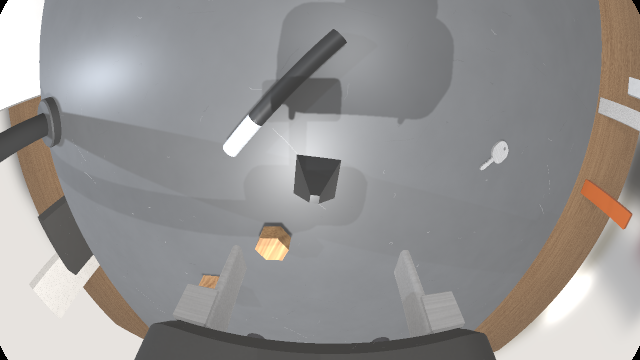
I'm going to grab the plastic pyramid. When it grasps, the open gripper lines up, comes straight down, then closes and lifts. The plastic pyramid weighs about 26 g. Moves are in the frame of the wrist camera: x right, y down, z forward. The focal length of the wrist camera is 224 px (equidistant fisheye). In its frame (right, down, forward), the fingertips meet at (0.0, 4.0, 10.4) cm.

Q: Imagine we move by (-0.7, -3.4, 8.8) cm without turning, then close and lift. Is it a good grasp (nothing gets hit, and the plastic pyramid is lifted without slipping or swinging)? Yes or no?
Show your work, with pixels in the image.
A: Open fingertips: (268, 185) and (356, 188)
Their height above the table: 2.6 cm
Way in: clear.
The fingers overlap it by 1.5 cm from their tips.
Width at the pads: 1.9 cm
Once gripped, the pads press on it about 25° from head-on.
Weight: about 26 g
Center of mass: (315, 183), 0.2 cm horizontally from the middle of where it's gripped
The pads can hold that.
Answer: Yes

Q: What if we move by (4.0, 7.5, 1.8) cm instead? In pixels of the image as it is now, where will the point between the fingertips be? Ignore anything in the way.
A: (377, 345)

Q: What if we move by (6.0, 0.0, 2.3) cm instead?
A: (416, 243)
